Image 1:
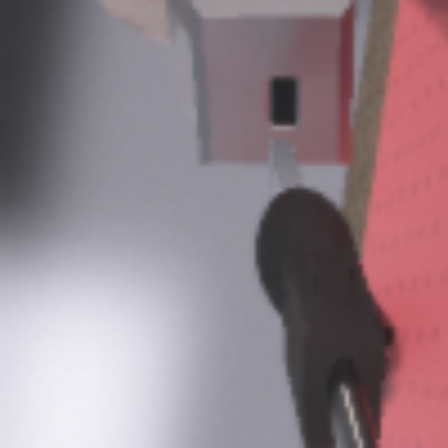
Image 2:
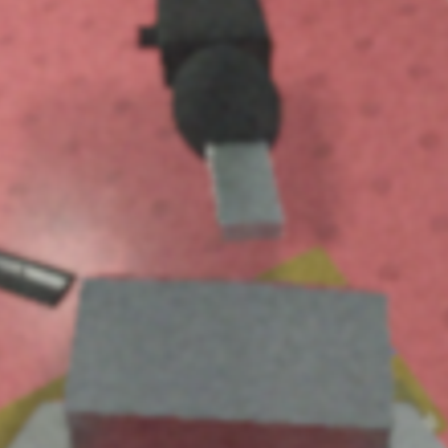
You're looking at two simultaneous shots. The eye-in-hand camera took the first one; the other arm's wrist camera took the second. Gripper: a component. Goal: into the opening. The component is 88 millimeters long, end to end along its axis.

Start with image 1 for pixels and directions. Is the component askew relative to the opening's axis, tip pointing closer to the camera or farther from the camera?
Farther
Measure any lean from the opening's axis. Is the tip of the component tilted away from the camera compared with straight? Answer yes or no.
yes
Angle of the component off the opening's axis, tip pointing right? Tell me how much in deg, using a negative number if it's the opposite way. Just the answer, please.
-9
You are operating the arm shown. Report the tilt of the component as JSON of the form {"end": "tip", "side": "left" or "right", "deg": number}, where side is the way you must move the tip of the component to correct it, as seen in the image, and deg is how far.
{"end": "tip", "side": "right", "deg": 9}
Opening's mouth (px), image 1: (283, 103)
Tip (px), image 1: (279, 161)
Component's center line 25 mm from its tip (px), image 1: (303, 247)
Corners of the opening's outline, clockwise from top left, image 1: (268, 78), (297, 78), (298, 126), (269, 126)
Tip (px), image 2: (251, 231)
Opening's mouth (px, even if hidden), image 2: (247, 338)
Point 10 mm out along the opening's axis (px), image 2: (249, 271)
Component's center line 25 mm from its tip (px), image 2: (228, 117)
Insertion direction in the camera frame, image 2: [-0.06, 0.91, -0.40]
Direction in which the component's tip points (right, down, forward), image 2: [0.07, 0.84, -0.55]
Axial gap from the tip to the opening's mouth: 1.63 cm
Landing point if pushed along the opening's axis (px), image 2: (249, 338)
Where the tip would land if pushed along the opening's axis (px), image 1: (282, 104)
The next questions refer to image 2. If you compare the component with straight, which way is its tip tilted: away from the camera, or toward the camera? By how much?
Toward the camera, 9 degrees
